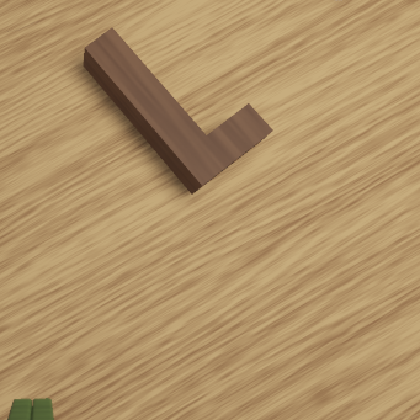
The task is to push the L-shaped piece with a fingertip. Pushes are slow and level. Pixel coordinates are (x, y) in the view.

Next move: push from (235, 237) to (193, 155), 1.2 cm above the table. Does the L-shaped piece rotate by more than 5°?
No.
